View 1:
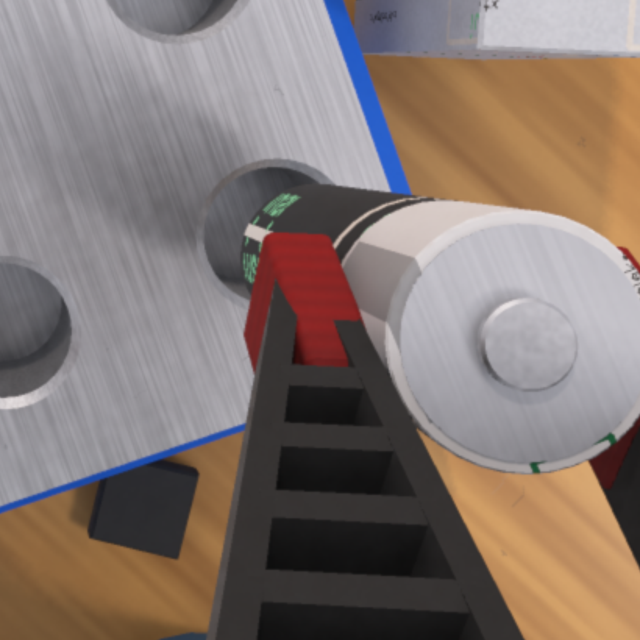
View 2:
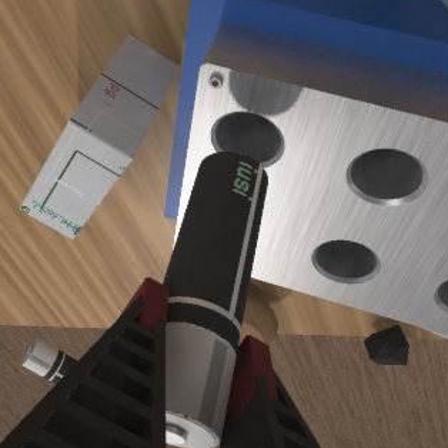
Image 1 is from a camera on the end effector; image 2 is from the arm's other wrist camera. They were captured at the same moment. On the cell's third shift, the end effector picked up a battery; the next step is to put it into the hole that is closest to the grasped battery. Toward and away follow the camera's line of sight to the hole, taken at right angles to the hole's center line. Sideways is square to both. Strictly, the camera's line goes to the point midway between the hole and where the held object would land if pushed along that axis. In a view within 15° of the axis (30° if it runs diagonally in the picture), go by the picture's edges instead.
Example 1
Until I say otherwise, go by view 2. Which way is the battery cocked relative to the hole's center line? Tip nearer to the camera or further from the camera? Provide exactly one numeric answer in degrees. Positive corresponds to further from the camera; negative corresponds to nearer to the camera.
-5
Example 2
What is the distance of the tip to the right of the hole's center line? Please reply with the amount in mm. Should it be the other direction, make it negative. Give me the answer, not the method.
-1
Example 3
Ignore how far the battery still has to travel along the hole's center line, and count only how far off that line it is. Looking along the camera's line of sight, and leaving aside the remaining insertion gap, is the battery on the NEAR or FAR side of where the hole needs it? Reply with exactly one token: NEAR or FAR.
NEAR
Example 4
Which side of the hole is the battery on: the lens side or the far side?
the lens side
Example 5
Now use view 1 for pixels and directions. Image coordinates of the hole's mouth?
[275, 237]
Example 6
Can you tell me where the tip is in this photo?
[316, 258]
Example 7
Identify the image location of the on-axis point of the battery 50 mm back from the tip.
[438, 308]
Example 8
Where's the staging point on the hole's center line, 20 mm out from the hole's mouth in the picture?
[312, 258]
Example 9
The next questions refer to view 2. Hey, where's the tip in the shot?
[233, 175]
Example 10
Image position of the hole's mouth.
[246, 141]
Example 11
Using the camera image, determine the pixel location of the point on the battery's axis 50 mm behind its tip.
[193, 337]
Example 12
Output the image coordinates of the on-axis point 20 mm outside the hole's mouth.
[234, 185]
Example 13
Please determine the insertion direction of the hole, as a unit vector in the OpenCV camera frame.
[0.25, -0.59, 0.77]
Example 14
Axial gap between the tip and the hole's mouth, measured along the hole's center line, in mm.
17 mm
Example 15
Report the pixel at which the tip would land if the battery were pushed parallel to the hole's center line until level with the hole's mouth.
[244, 138]
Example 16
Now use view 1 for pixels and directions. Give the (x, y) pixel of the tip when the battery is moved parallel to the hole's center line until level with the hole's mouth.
[284, 240]
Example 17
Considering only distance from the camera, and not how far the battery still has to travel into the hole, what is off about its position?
It is too far from the camera
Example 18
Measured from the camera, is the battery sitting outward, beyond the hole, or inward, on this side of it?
Outward
